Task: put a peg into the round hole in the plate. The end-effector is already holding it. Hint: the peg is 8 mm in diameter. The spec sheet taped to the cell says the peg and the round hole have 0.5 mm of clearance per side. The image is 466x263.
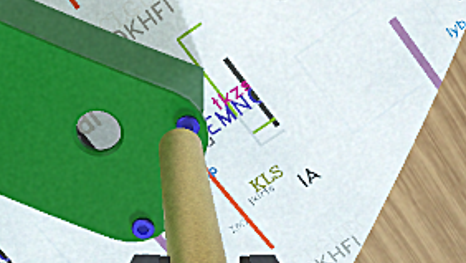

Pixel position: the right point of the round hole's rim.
(120,137)
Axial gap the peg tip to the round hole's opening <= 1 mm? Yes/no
No
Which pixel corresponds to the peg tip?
(180,145)
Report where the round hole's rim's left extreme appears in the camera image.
(75,127)
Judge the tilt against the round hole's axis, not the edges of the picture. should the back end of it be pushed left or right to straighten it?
left
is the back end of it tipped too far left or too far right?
right
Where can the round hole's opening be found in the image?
(97,132)
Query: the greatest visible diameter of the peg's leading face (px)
31 px
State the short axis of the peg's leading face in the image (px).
28 px
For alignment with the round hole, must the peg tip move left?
Yes
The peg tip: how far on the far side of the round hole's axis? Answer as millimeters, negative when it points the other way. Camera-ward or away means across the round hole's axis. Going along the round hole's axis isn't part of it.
-4.5
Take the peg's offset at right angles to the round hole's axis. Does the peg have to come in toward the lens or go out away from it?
out
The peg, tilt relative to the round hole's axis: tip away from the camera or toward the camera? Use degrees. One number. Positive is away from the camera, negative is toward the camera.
1
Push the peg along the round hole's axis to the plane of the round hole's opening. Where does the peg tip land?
(181,128)
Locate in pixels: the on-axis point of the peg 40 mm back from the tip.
(195,252)
